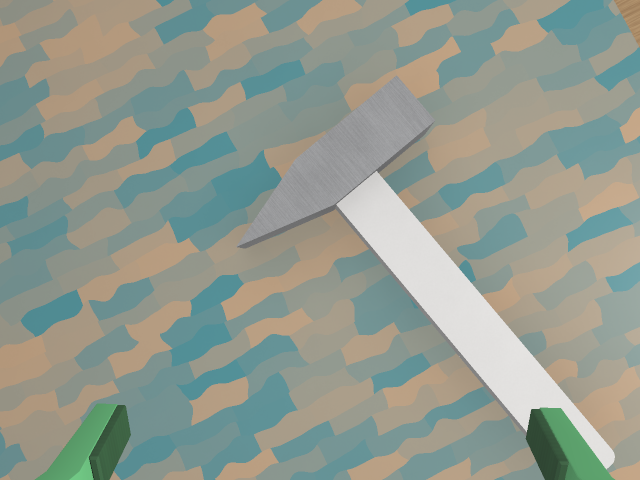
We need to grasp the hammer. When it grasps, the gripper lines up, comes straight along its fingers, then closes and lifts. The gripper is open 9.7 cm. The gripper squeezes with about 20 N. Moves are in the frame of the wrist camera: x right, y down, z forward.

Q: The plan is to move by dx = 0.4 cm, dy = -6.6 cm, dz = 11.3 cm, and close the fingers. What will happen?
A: It slips out of the fingers as they lift.

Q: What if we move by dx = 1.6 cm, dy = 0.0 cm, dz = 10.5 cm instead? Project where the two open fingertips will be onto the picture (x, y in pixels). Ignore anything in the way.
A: [251, 339] and [471, 340]

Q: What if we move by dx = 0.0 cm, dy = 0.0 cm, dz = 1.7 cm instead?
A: [151, 398] and [503, 401]

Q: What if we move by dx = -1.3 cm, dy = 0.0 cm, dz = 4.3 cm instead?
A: [135, 375] and [435, 377]

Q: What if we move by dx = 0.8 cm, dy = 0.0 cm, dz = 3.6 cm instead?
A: [196, 380] and [508, 383]
